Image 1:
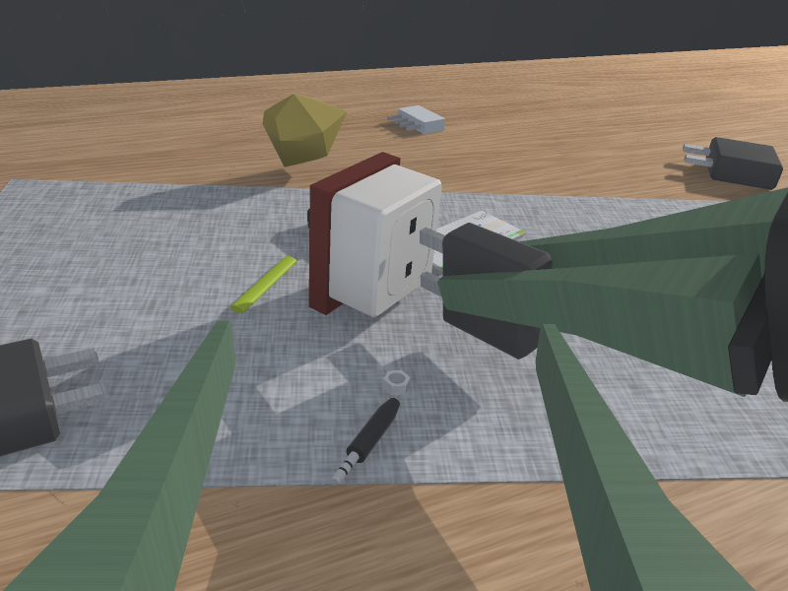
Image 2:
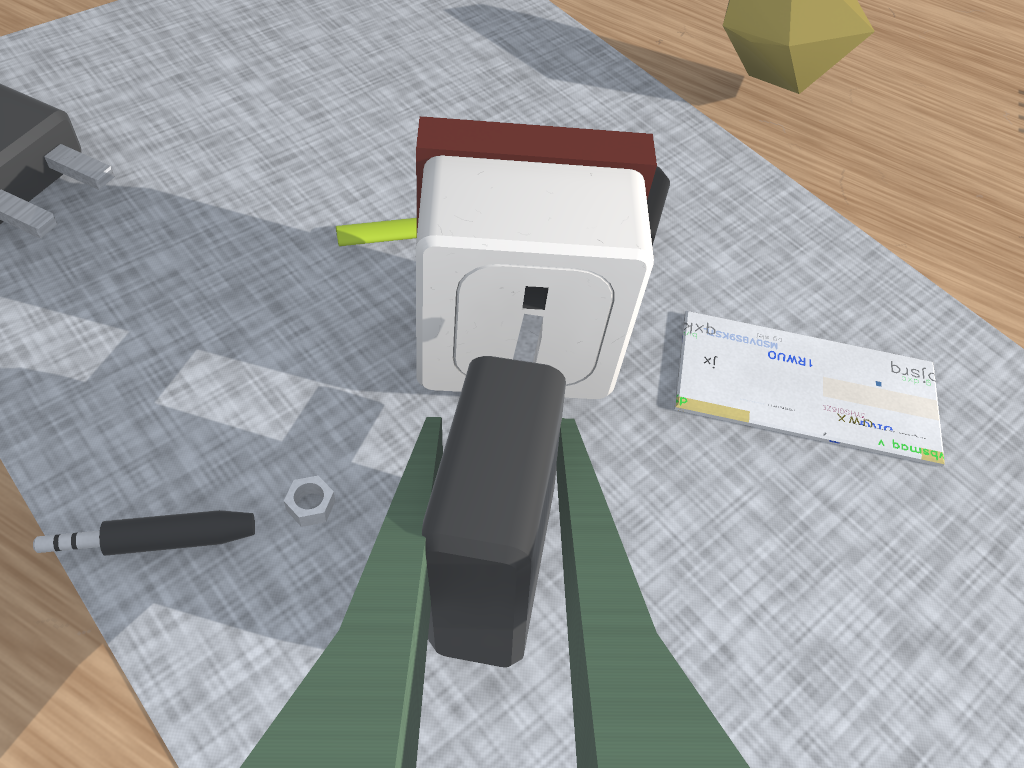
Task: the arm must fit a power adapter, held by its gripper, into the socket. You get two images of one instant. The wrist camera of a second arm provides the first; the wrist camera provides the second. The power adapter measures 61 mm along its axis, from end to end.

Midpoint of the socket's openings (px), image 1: [410, 248]
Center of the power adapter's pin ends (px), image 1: [422, 257]
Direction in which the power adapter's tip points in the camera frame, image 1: [-0.70, -0.36, 0.61]
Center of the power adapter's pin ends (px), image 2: [531, 359]
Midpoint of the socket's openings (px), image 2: [529, 331]
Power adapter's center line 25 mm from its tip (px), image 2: [510, 450]
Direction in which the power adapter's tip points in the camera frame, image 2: [0.18, -0.74, 0.65]
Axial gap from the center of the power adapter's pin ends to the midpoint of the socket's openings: 6.1 mm
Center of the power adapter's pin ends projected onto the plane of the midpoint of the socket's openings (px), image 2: [531, 338]
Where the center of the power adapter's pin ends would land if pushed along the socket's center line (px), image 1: [410, 252]
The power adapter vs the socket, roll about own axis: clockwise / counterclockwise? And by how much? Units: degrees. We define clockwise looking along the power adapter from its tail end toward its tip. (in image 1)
4 degrees counterclockwise
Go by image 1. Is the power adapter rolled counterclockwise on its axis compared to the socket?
Yes
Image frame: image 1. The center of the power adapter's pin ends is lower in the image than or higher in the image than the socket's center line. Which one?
Lower
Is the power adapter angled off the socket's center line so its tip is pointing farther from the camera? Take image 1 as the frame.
Yes
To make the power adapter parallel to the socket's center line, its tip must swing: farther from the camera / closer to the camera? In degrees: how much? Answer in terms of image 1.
11 degrees closer
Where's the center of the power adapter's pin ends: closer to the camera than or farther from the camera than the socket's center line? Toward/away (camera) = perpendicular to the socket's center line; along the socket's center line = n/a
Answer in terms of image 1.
Farther
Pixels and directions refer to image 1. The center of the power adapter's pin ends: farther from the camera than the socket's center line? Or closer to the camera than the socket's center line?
Farther
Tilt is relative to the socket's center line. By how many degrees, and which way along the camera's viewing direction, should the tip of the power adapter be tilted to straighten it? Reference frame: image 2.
6° toward the camera
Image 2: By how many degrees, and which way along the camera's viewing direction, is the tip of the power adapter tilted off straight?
6° away from the camera
